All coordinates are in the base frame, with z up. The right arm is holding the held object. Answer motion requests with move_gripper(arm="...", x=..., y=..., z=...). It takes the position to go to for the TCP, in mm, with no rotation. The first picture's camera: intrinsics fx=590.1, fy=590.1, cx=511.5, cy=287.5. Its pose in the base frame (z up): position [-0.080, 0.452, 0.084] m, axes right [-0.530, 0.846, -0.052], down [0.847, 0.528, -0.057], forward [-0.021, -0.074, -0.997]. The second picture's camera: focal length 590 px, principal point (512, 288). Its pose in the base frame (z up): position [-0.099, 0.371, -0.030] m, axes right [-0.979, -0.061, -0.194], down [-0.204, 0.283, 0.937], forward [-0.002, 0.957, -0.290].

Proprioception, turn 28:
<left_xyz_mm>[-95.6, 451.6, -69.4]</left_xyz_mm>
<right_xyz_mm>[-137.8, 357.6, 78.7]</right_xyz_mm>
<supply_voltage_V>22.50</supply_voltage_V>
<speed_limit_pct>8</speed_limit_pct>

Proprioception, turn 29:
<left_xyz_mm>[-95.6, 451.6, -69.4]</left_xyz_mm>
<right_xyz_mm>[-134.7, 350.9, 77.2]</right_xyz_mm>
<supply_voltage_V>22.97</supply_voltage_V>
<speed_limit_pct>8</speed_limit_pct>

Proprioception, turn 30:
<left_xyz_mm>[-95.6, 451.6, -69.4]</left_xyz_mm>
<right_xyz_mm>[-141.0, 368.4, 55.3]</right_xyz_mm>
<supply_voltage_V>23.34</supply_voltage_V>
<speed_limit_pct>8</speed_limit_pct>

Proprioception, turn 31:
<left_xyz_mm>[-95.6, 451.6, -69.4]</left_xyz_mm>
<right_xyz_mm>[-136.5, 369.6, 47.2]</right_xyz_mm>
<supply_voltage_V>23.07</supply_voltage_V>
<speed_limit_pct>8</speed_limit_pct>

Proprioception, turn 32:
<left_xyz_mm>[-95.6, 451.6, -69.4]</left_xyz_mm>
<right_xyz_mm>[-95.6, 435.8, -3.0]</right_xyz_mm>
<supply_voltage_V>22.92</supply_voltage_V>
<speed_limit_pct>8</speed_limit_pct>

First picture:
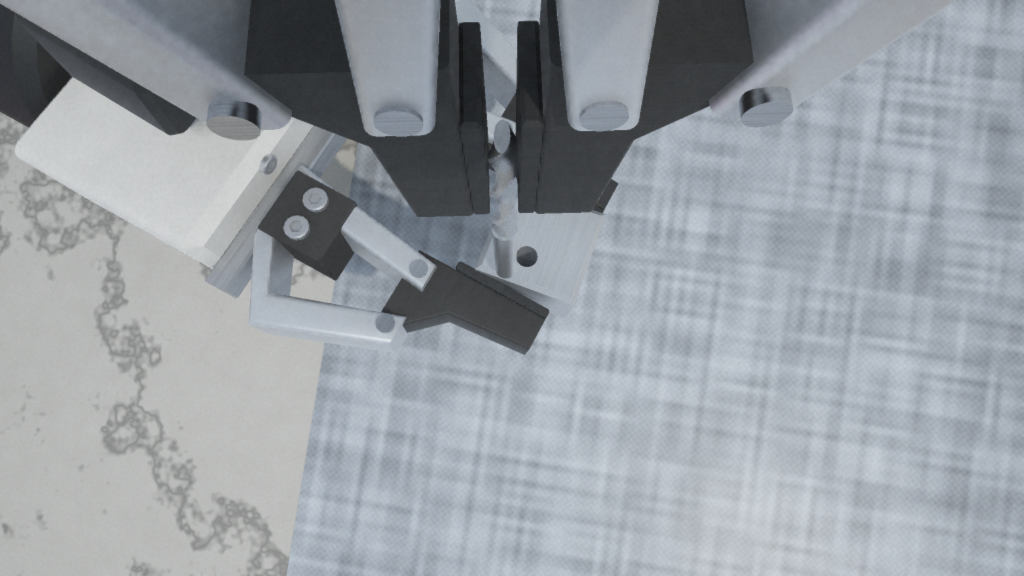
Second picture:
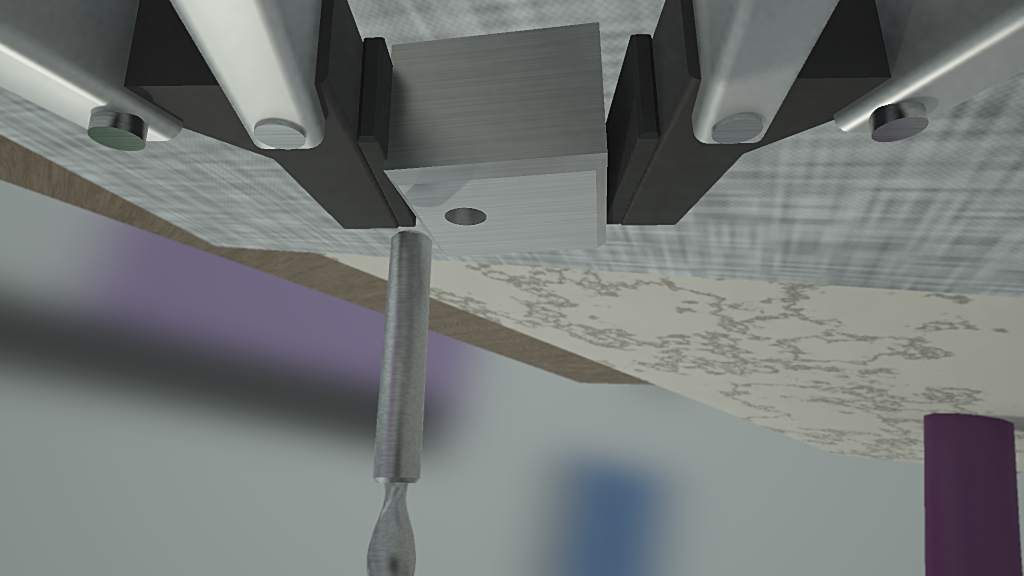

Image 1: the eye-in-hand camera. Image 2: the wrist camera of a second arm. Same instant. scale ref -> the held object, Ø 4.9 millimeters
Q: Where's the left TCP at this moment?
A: [-95.6, 451.6, -69.4]

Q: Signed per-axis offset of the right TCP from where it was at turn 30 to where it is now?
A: [45.4, 67.4, -58.3]

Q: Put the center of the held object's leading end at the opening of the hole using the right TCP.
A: move_gripper(arm="right", x=-101.1, y=438.0, z=-7.9)
